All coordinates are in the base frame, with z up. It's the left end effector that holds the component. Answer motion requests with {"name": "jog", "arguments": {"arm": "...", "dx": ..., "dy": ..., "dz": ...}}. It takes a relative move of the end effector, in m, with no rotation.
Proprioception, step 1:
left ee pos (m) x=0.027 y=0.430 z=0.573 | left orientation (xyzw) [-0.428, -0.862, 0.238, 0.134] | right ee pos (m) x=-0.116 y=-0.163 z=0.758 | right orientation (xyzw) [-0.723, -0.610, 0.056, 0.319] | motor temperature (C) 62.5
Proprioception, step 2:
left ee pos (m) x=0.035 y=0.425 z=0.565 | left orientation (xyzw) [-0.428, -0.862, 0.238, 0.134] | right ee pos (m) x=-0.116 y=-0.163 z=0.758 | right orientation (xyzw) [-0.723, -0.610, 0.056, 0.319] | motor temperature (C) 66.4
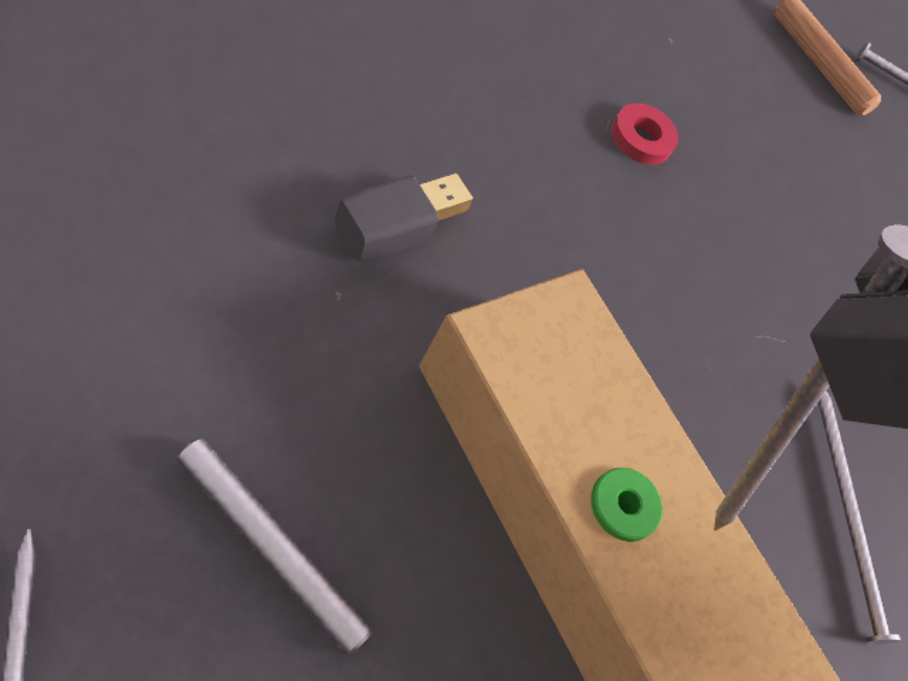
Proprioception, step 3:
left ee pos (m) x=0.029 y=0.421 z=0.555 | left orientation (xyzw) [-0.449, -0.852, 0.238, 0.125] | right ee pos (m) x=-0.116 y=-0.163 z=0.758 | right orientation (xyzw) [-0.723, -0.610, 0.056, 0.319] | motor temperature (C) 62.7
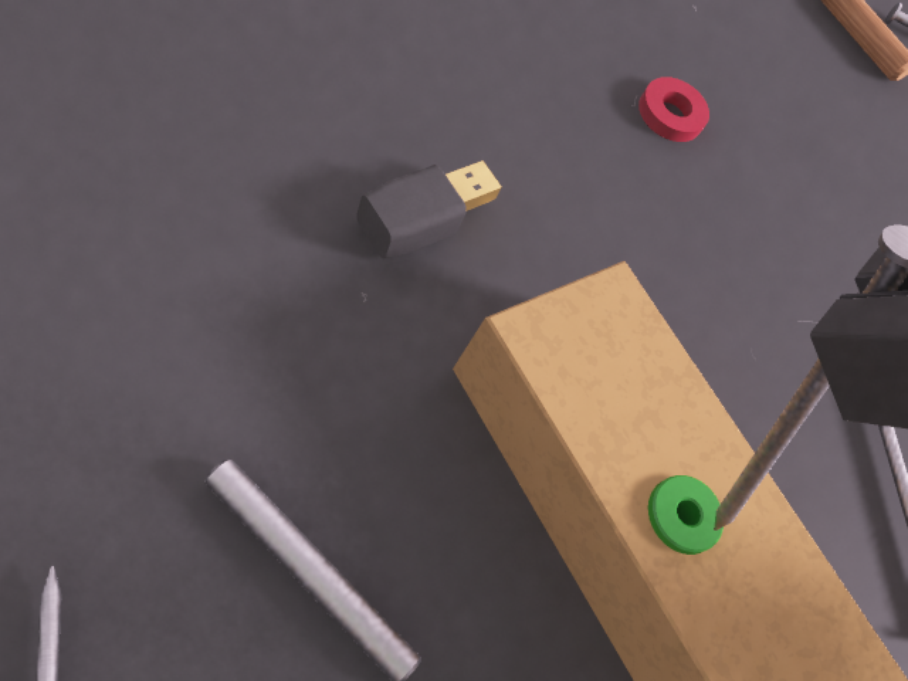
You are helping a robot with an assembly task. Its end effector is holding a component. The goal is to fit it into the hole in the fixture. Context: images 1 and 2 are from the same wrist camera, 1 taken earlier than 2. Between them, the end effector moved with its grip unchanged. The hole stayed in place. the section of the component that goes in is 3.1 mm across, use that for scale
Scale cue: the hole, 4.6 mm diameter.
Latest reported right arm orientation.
[-0.723, -0.610, 0.056, 0.319]

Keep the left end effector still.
{"name": "jog", "arguments": {"arm": "left", "dx": 0.000, "dy": 0.000, "dz": 0.000}}

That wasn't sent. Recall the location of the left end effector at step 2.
x=0.035 y=0.425 z=0.565
